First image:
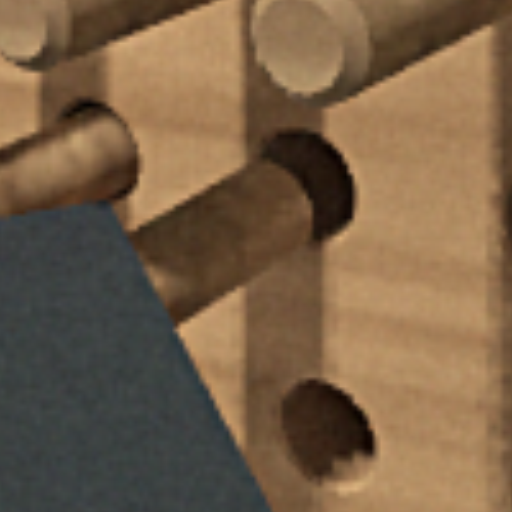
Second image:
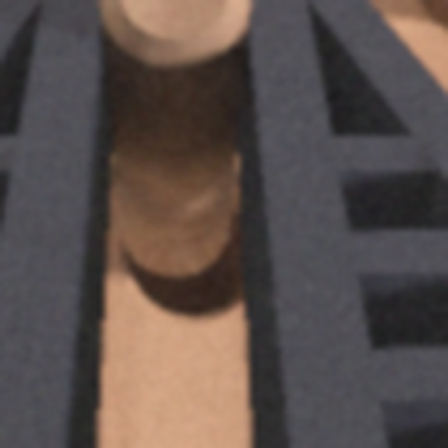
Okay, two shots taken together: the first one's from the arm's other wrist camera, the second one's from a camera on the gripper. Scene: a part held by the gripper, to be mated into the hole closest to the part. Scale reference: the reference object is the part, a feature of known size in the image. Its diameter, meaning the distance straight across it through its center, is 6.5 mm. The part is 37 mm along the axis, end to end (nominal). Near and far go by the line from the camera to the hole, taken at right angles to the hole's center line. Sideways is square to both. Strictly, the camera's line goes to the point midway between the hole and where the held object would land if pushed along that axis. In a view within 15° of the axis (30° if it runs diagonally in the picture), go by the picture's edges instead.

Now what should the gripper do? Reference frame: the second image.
Tilt the part's rear end 4 deg right and 5 deg down in the image, pivoting on its tip. Move the part 1.0 mm right and 1.5 mm down in the image. Then slide it straight in.
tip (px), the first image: (281, 201)
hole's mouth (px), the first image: (302, 187)
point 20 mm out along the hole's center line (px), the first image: (110, 297)
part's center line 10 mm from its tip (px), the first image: (183, 261)
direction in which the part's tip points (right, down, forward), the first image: [0.72, -0.32, 0.62]
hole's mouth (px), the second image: (191, 253)
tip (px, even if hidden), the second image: (174, 227)
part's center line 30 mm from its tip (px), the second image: (174, 49)
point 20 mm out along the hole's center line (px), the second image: (222, 180)
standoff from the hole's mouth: 0.4 mm
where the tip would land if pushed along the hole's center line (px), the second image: (174, 229)
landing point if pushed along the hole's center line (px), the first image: (285, 199)
